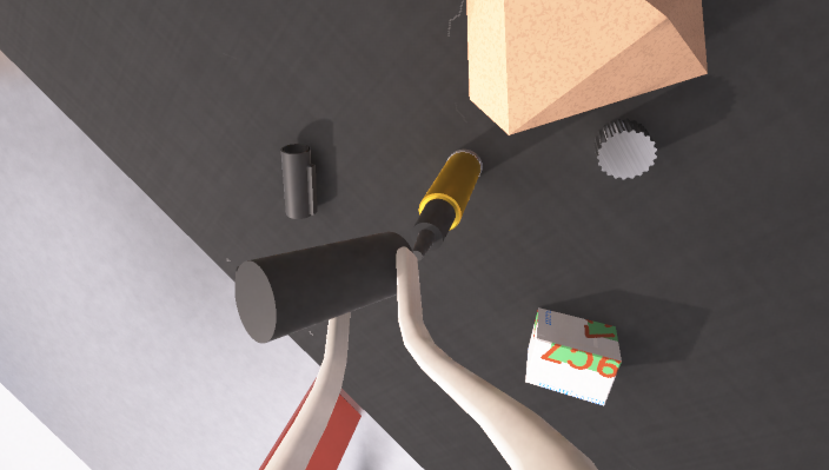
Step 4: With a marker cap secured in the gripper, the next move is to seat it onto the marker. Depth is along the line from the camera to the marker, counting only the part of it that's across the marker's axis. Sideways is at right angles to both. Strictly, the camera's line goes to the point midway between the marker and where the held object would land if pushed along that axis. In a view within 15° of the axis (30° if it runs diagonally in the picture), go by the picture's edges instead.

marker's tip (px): (416, 255)
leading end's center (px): (392, 262)
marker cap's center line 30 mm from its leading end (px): (283, 293)
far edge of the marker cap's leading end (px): (380, 283)
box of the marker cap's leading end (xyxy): [371, 231, 417, 293]
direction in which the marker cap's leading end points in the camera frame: [0.72, -0.09, 0.68]
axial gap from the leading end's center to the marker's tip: 22.0 mm
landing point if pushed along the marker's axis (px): (418, 219)
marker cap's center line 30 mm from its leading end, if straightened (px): (337, 354)

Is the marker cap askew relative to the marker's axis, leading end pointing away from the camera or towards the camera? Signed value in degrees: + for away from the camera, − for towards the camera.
3.7

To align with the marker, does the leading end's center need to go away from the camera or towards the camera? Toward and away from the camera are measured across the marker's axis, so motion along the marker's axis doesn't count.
away

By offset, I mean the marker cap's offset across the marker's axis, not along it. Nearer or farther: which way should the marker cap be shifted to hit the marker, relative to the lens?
Farther

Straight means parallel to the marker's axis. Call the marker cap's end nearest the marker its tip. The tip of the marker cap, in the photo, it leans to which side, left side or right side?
right

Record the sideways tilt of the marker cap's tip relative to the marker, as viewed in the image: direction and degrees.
Right, 28.3°
